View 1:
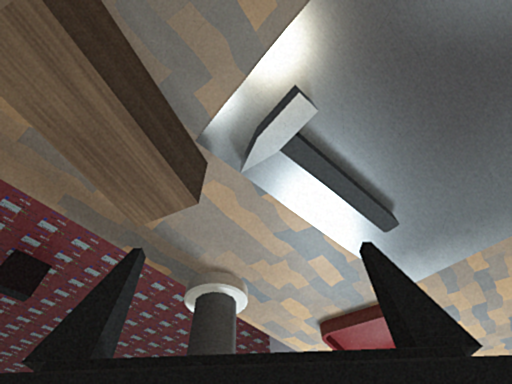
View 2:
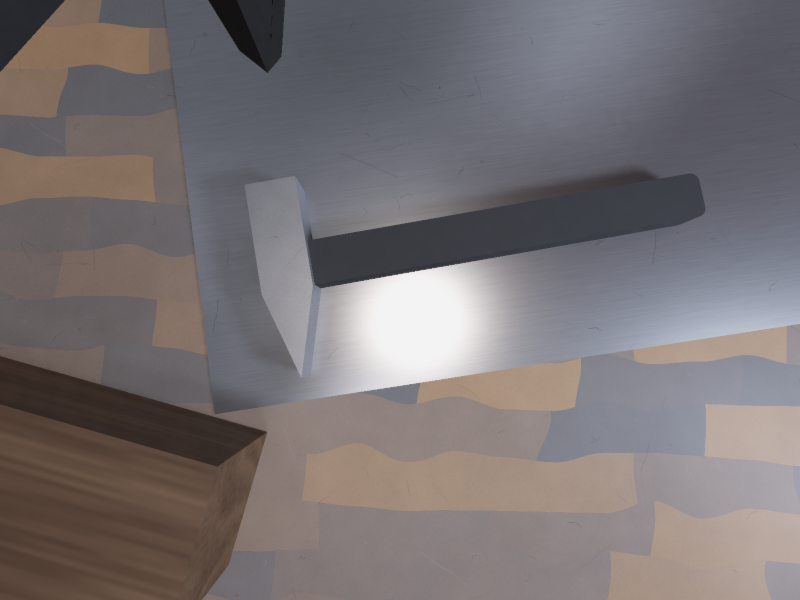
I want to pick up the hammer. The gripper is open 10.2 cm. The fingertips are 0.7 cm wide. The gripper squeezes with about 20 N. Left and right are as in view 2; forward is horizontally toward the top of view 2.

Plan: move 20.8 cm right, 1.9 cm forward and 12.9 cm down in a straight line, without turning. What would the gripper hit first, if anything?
Nothing
